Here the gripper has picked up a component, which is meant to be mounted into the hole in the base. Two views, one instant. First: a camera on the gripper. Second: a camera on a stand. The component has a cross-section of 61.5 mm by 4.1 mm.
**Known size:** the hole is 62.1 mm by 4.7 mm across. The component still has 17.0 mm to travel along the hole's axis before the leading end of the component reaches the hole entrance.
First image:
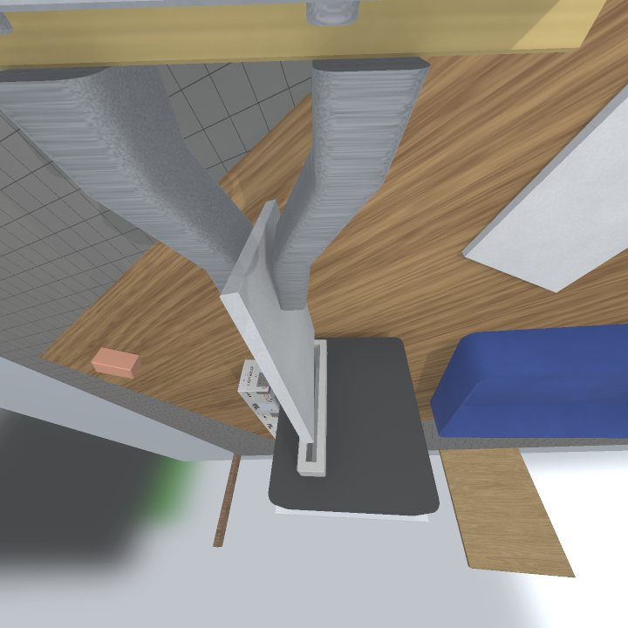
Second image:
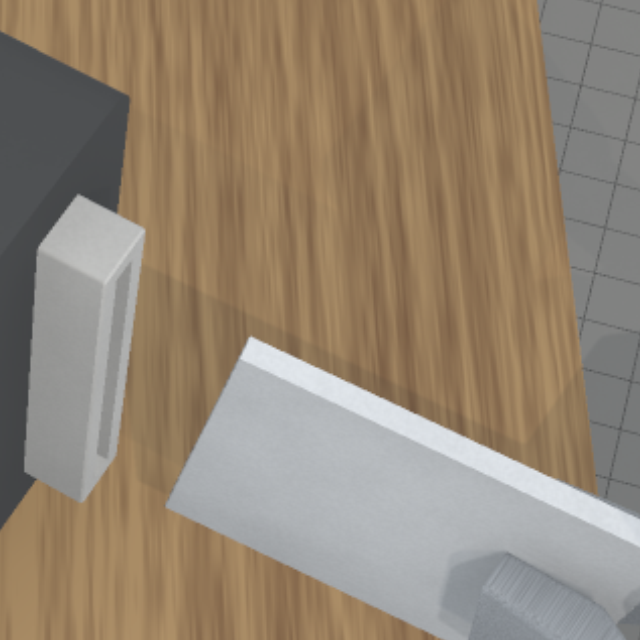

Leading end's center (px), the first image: (309, 375)
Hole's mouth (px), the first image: (314, 393)
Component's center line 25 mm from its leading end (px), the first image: (296, 340)
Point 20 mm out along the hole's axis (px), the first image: (310, 376)
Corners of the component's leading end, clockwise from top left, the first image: (307, 331), (314, 329), (313, 442), (303, 443)
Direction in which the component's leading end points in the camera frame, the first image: [0.21, 0.74, 0.64]
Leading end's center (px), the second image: (203, 427)
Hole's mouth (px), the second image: (111, 376)
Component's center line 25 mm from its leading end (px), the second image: (344, 494)
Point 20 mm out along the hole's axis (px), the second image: (218, 434)
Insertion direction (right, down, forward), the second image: [-0.84, -0.48, 0.26]
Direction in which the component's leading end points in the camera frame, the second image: [-0.90, -0.43, 0.08]
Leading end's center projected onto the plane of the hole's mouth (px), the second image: (113, 379)
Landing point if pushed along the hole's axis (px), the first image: (312, 390)
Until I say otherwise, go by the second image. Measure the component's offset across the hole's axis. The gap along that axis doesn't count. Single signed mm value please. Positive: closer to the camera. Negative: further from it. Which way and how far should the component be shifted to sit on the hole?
2
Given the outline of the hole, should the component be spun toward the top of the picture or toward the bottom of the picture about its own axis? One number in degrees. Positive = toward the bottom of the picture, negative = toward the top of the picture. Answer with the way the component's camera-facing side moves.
-4
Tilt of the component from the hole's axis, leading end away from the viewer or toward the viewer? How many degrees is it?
11° toward
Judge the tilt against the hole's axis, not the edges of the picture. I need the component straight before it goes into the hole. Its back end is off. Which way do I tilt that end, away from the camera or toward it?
Toward the camera.
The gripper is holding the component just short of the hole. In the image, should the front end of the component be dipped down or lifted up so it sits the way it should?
up
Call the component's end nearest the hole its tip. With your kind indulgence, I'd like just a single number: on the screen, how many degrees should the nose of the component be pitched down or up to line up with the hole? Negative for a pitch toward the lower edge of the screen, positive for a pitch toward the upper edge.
+3°
